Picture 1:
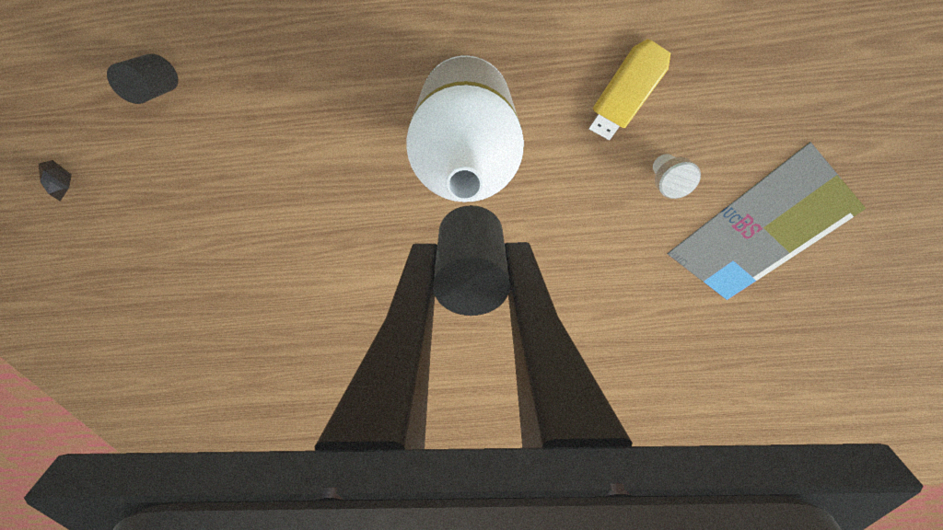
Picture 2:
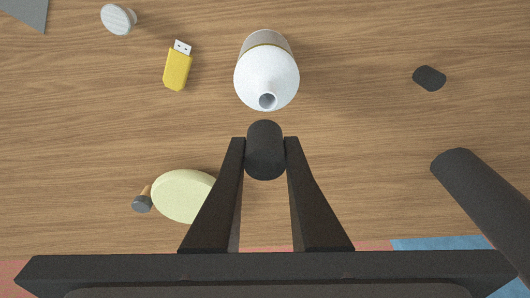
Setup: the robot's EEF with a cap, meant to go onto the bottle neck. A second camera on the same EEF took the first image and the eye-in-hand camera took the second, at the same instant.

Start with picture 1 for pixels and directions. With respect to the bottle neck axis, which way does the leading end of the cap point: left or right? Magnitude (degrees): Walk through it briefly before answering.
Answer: Leading end at [470, 233]
20 mm back along its center line: [471, 278]
If it were straight, that would be at [471, 278]
The difference has a component of 0.0 px left
At about 4.21 px/mm, that's 0.0 / 4.21 = 0.0 mm
Its tail end leans asin(0.0 / 20) = 0° that way
Answer: 0°

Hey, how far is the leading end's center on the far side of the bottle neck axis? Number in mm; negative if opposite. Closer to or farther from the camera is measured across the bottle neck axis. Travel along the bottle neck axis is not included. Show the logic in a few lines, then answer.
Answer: Picture 1: leading end at [470, 233], bottle neck at [464, 184]
Picture 2: leading end at [264, 134], bottle neck at [267, 101]
Let g be the gap along the axis, d the offset away from picture 1's camera, and s the offset to the right in picture 1
s ≈ 1.9 mm
In picture 1 it looks 13.1 mm out along the axis: 0.44 g + 0.9 d - 0.01 s = 13.1
In picture 2 it looks 16.1 mm out along the axis: 0.43 g - 0.9 d - 0.04 s = 16.1
Solving: g = 33.7 mm, d = -1.9 mm
Answer: -1.9

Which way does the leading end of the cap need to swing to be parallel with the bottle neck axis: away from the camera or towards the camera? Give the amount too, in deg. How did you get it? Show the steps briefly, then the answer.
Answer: Leading end at [470, 233]
20 mm back along its center line: [471, 278]
If it were straight, that would be at [471, 278]
The difference has a component of 0.0 px away from the camera
At about 3.25 px/mm, that's 0.0 / 3.25 = 0.0 mm
Its tail end leans asin(0.0 / 20) = 0° that way
Answer: 0°
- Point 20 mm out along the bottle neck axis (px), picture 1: [464, 213]
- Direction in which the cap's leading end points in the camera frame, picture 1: [-0.01, -0.61, 0.79]
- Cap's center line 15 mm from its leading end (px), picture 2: [264, 153]
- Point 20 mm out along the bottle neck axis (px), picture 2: [267, 117]
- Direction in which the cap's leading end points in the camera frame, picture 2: [-0.01, -0.61, 0.79]
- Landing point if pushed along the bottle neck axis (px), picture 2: [264, 104]
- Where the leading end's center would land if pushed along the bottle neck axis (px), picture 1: [470, 179]

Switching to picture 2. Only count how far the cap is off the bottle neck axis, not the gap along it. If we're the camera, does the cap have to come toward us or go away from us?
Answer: toward us
